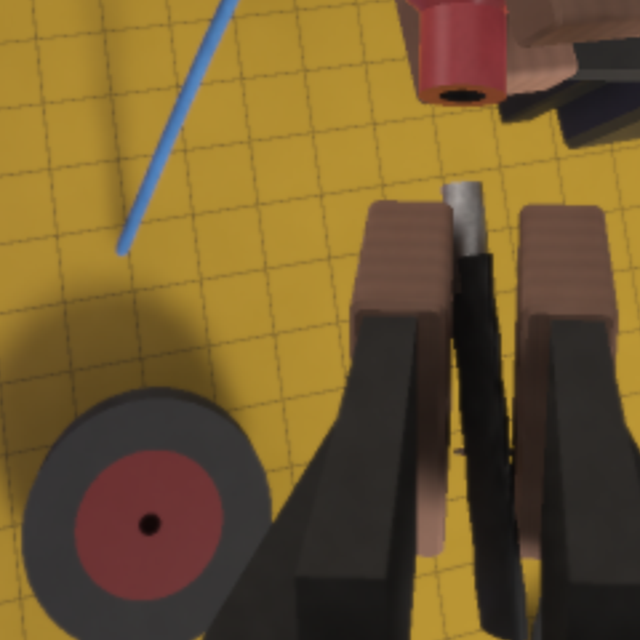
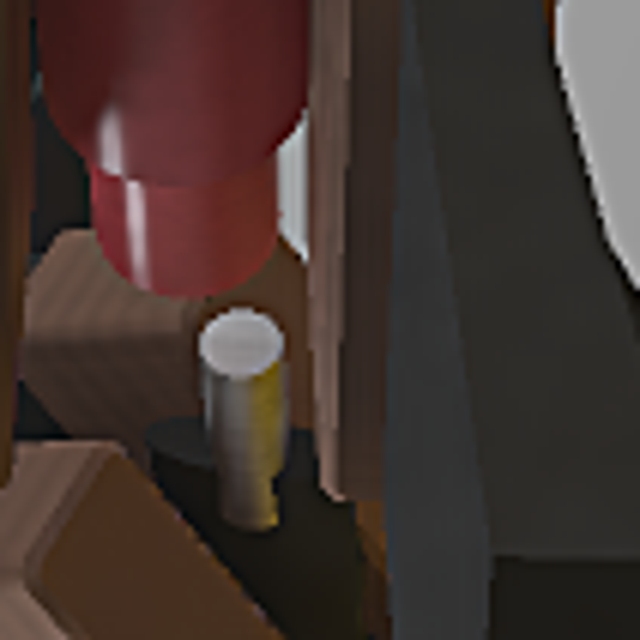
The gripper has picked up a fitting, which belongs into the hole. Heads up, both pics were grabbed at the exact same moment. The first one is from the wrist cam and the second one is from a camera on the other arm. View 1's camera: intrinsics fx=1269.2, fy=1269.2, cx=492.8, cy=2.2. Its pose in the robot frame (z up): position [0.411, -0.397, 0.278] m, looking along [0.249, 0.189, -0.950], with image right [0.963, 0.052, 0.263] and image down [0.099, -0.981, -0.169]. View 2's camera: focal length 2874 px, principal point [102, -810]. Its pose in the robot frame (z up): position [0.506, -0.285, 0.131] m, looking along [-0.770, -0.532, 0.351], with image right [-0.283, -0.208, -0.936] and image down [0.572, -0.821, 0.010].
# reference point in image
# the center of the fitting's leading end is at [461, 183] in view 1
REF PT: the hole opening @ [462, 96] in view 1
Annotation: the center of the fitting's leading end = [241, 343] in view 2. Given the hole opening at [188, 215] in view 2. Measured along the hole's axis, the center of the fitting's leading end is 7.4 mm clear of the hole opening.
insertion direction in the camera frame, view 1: [0.00, -0.94, 0.33]
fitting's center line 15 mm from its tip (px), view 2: [262, 578]
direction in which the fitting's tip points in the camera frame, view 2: [-0.09, -0.89, -0.45]
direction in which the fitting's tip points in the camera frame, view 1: [-0.10, -0.97, 0.24]
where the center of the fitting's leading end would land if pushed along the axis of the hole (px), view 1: [462, 102]
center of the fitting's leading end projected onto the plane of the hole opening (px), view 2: [235, 237]
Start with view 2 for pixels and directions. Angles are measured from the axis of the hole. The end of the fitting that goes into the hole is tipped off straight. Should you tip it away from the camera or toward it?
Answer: toward
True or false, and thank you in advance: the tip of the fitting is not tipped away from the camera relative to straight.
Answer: False
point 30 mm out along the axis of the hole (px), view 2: [214, 605]
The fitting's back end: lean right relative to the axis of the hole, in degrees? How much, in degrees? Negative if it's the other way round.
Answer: +1
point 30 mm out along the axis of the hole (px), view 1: [459, 457]
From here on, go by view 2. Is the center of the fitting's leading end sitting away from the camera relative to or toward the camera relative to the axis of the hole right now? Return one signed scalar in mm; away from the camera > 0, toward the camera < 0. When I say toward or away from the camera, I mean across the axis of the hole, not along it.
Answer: -1.2
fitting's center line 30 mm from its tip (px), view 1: [495, 548]
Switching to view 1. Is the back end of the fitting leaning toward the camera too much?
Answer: No
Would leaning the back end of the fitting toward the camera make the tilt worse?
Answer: No
